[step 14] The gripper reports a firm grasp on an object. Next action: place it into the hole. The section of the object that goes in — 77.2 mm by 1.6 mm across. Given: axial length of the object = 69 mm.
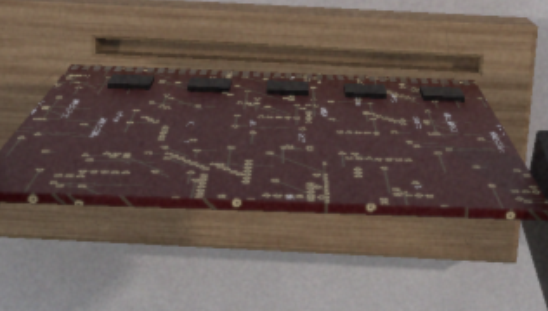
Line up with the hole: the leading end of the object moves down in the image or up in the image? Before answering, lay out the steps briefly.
Leading end at [274, 76], hole at [287, 56]
Gap along the axis ≈ 14.2 mm
Pushed straight in, it lands at [279, 64]
Its miss has a component of 8.2 px down in the image
Scale that way ≈ 4.85 px/mm
Offset = 8.2 / 4.85 = 1.7 mm
=> Up
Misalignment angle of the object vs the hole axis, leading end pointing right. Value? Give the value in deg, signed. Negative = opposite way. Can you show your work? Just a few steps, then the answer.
Leading end at [274, 76]
50 mm back along its center line: [267, 160]
If it were straight, that would be at [250, 134]
The difference has a component of 15.8 px right
At about 6.76 px/mm, that's 15.8 / 6.76 = 2.3 mm
Its back end leans asin(2.3 / 50) = 3° that way, so its leading end points left
=> -3
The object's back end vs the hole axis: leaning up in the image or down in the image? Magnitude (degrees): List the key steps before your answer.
Leading end at [274, 76]
50 mm back along its center line: [267, 160]
If it were straight, that would be at [250, 134]
The difference has a component of 26.7 px down in the image
At about 6.59 px/mm, that's 26.7 / 6.59 = 4.1 mm
Its back end leans asin(4.1 / 50) = 5° that way, so its leading end points up in the image
=> Down, 5 deg
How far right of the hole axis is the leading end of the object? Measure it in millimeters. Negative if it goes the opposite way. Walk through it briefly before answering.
Leading end at [274, 76], hole at [287, 56]
Gap along the axis ≈ 14.2 mm
Pushed straight in, it lands at [279, 64]
Its miss has a component of 7.9 px left
Scale that way ≈ 4.88 px/mm
Offset = 7.9 / 4.88 = 1.6 mm
=> -1.6
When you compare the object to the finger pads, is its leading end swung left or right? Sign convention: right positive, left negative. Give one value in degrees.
1
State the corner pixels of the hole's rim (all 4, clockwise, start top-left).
[95, 38], [479, 57], [478, 73], [95, 54]
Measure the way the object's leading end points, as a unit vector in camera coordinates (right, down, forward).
[-0.03, -0.31, 0.95]
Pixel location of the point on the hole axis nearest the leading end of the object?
[282, 67]
